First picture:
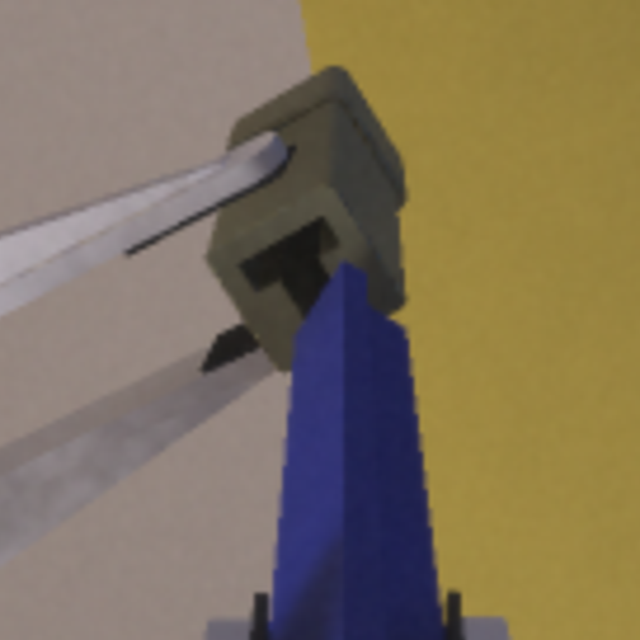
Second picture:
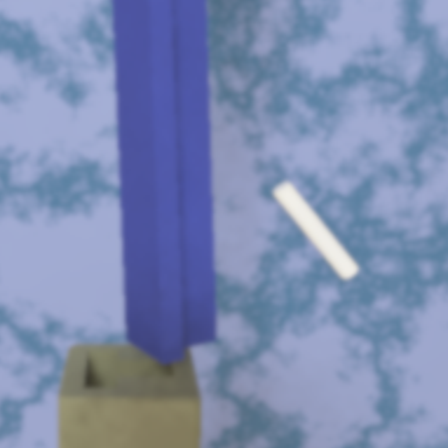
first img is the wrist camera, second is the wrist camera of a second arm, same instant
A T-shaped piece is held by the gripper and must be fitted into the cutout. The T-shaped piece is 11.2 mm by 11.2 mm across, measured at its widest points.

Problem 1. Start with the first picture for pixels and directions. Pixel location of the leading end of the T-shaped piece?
(358, 320)

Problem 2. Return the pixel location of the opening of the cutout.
(306, 280)

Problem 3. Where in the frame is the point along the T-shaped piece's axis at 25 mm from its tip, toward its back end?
(360, 405)

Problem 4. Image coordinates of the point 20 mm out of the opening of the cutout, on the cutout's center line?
(299, 349)

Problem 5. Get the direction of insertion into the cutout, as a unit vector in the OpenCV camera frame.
[-0.01, -0.18, 0.98]

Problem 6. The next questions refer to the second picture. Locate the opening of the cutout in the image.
(129, 368)

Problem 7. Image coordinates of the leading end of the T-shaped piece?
(176, 343)

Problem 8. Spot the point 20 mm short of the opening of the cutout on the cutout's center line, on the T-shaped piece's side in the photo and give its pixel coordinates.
(129, 229)

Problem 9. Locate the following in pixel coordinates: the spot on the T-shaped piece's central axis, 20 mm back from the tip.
(172, 208)

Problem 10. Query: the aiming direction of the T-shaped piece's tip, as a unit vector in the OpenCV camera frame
[0.04, 1.00, 0.06]

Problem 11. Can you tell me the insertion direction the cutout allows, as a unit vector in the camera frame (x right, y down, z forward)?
[0.00, 1.00, 0.10]

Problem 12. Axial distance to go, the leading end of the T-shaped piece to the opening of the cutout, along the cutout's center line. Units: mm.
2.3 mm

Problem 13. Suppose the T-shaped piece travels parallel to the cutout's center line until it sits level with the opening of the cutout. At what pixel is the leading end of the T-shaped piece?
(176, 358)

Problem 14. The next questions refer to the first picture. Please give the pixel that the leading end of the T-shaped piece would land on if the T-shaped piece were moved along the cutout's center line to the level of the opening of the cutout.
(358, 312)

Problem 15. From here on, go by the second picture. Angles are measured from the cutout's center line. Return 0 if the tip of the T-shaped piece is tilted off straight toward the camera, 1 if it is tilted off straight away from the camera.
0

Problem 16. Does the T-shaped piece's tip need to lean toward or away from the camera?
It needs to lean away from the camera.

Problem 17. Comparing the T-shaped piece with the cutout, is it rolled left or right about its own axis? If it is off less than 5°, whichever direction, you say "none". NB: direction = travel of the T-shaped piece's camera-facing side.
Right

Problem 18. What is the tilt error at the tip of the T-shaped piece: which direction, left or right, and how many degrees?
Right, 2.3°

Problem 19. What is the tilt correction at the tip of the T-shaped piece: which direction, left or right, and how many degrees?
Left, 2.3°

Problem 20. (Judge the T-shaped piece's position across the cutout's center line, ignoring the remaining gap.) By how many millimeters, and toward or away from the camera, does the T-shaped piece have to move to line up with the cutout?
3.6 mm toward the camera.

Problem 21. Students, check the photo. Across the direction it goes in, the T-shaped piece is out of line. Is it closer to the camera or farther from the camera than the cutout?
Farther

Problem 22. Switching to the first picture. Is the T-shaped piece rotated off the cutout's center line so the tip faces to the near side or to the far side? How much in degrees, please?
2.9° to the far side
